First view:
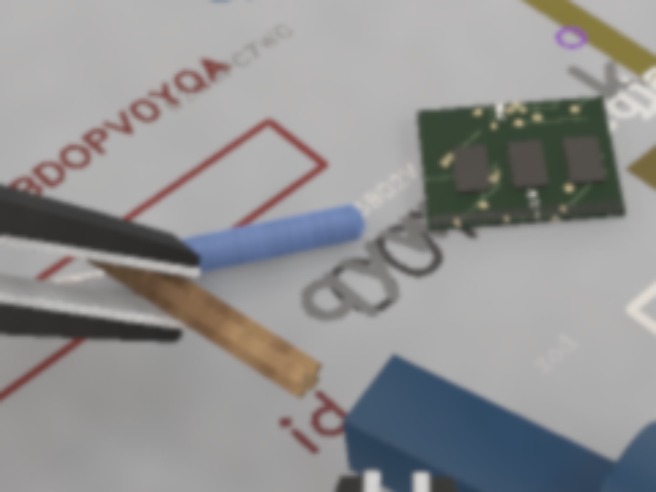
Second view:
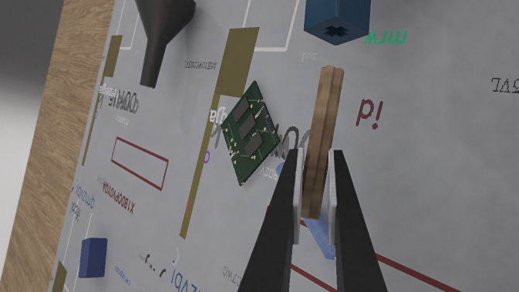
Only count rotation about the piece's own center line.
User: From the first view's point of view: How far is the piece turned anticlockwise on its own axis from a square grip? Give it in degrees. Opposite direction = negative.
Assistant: -19
